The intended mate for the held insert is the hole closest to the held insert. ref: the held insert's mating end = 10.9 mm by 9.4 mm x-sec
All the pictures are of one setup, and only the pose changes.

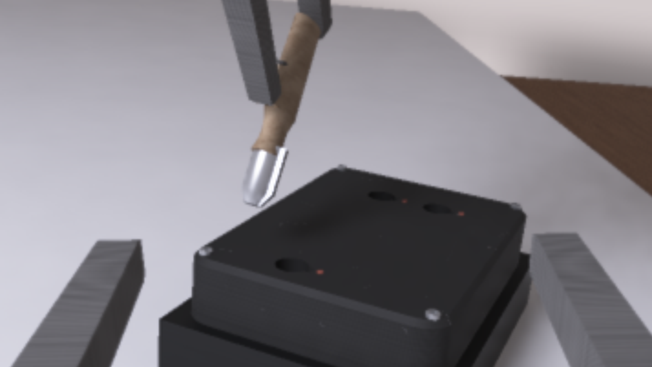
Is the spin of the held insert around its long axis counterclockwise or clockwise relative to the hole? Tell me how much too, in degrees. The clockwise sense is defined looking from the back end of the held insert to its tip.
clockwise, 1°
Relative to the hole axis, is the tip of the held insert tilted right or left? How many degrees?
left, 13°
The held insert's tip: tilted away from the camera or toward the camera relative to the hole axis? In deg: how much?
toward, 29°
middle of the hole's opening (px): (291, 265)

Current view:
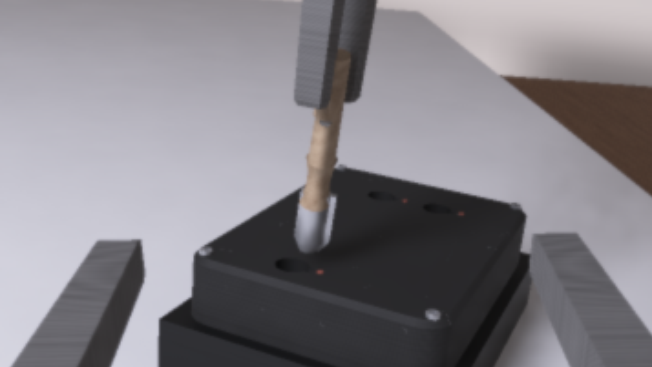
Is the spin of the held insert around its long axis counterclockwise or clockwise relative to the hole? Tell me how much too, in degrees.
counterclockwise, 18°
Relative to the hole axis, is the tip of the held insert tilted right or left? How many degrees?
left, 4°
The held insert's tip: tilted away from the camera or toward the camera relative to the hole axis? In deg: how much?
away, 3°
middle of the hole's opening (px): (291, 265)

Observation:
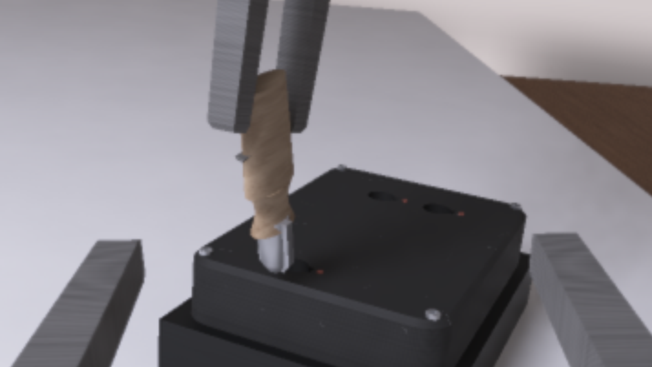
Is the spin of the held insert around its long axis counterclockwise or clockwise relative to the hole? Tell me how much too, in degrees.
clockwise, 14°
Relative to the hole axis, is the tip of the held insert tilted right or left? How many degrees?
right, 6°
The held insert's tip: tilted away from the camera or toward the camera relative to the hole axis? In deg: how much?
away, 18°
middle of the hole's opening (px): (291, 265)

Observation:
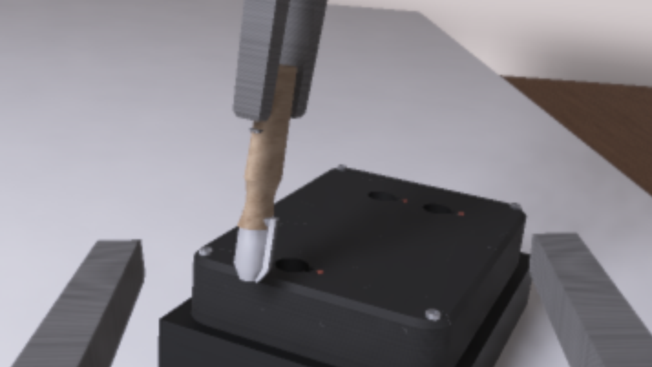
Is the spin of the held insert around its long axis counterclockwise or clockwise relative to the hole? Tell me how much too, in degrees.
counterclockwise, 1°
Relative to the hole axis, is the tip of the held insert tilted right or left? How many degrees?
left, 5°
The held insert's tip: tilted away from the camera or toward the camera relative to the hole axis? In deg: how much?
toward, 8°
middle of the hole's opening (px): (291, 265)

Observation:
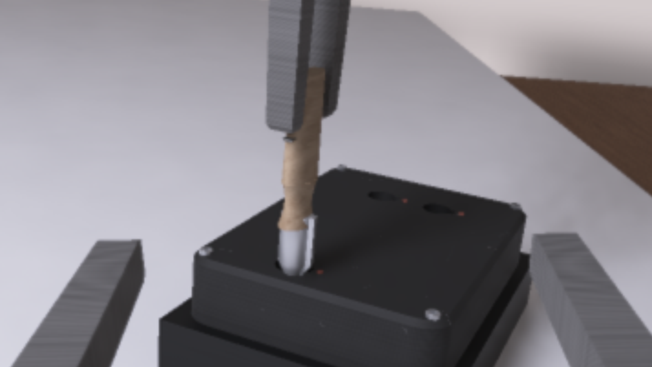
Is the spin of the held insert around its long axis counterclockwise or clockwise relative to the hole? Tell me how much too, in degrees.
0°
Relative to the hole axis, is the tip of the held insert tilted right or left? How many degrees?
0°
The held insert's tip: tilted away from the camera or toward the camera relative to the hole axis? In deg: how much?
0°
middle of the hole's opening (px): (291, 265)

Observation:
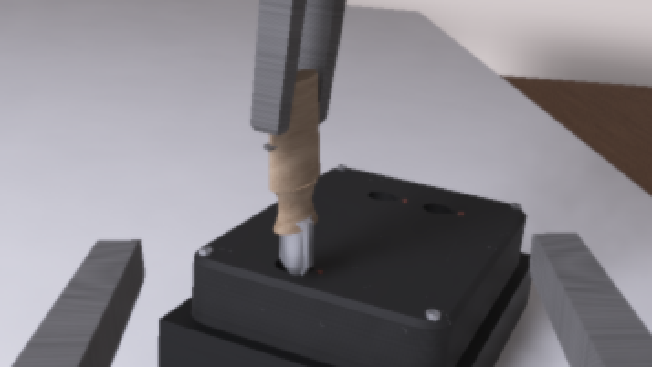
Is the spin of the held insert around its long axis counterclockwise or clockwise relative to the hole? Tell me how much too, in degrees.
clockwise, 21°
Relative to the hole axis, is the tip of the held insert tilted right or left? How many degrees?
right, 5°
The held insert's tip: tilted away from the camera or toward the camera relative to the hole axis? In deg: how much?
away, 9°
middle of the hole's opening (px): (291, 265)

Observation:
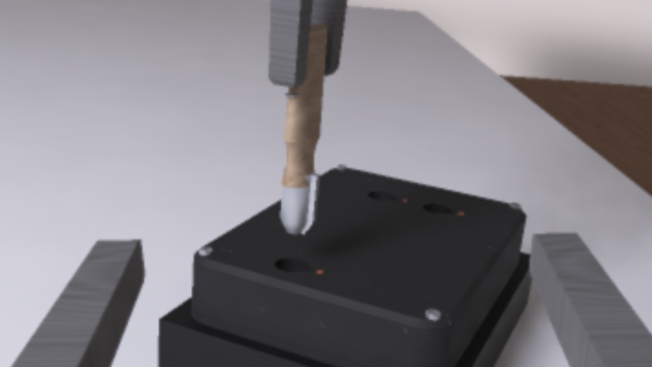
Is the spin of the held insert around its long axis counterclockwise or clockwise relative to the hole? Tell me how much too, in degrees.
0°
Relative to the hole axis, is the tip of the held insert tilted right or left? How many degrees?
0°
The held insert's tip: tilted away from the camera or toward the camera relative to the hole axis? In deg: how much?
0°
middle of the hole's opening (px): (291, 265)

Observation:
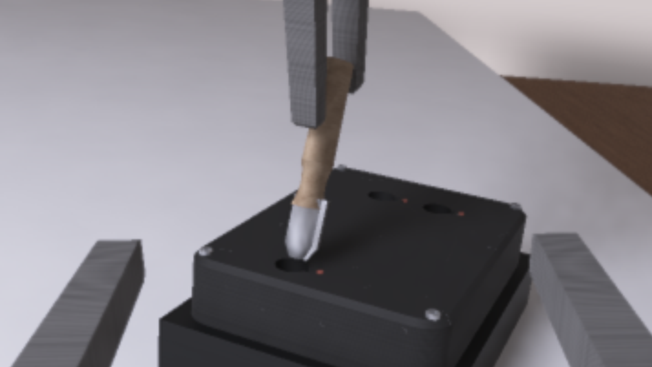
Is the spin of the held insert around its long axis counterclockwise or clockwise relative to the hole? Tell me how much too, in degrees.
0°
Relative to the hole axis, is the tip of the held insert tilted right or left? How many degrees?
left, 8°
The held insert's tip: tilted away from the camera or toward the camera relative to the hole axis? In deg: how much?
toward, 16°
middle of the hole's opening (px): (291, 265)
